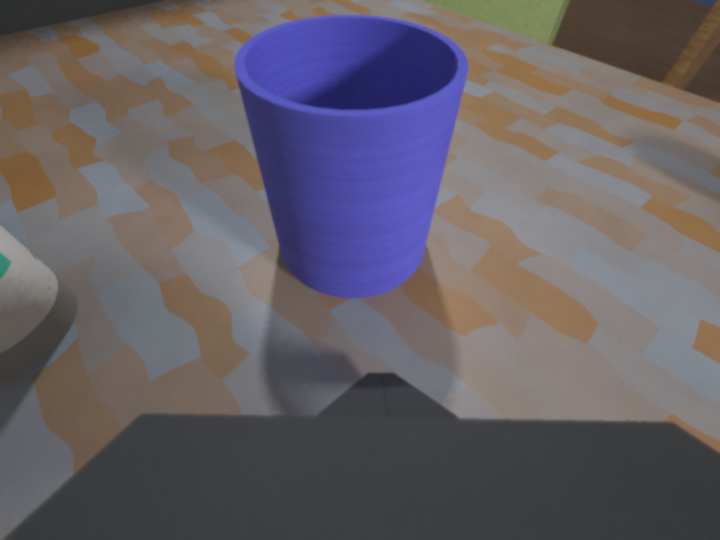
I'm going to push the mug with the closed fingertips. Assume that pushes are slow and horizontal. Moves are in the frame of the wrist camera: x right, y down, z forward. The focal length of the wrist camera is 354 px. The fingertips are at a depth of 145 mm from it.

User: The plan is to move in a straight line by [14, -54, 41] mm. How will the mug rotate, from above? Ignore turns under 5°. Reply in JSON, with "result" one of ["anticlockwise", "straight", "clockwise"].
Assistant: {"result": "anticlockwise"}
